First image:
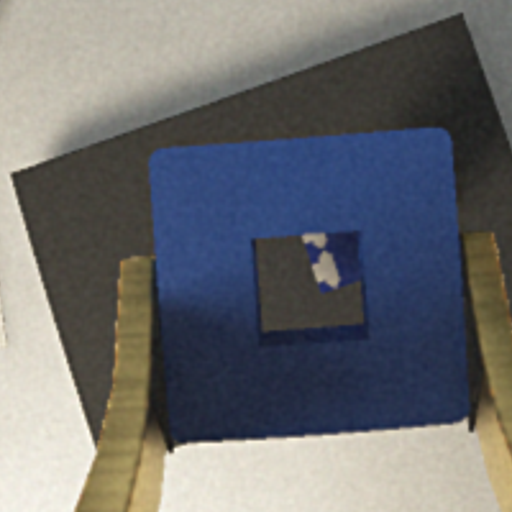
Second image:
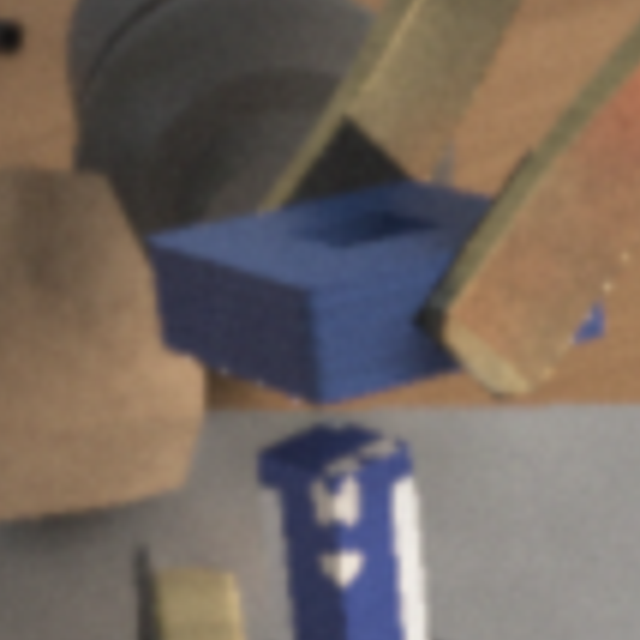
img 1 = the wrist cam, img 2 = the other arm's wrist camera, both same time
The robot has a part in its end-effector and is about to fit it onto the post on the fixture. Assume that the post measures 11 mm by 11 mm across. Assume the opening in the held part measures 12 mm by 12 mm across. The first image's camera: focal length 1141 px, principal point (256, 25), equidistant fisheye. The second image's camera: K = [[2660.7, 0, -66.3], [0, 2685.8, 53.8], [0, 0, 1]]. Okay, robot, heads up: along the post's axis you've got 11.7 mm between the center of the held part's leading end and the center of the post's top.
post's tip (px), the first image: (348, 239)
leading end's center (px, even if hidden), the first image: (309, 278)
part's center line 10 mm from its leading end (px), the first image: (310, 287)
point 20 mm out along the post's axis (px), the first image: (329, 244)
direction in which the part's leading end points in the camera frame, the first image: [0.04, 0.11, 0.99]
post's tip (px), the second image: (332, 447)
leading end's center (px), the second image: (375, 342)
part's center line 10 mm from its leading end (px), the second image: (364, 243)
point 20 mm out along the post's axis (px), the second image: (315, 263)
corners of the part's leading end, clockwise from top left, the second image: (155, 347), (426, 284), (611, 335), (316, 409)
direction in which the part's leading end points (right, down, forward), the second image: [0.13, 0.98, 0.13]
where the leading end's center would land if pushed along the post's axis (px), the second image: (384, 449)
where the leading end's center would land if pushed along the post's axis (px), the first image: (322, 272)
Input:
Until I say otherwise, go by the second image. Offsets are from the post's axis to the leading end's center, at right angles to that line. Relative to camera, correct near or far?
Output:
Far
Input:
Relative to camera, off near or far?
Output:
Near
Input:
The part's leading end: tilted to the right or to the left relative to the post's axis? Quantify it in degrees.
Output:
right, 1°
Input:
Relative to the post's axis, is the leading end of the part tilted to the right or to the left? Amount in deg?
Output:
right, 1°
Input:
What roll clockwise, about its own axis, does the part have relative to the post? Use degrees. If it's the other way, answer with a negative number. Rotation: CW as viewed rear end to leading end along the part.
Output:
+14
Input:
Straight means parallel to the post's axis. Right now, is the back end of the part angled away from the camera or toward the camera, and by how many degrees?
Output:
Away from the camera, 9 degrees
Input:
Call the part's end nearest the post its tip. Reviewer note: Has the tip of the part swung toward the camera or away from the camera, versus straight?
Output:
The tip has swung 9° toward the camera.
